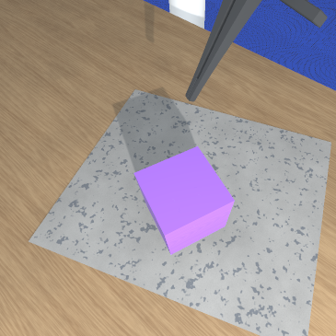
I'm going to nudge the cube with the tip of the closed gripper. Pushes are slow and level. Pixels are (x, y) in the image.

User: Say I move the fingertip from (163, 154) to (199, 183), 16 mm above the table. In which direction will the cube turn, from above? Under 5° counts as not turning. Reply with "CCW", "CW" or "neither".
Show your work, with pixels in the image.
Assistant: In the image, it goes mostly right.
The center of mass is at (183, 202). Projected to the push's height, it's at (184, 208).
The push's line passes above the center of mass.
Pushing right, above the center of mass, turns it clockwise.
Answer: CW
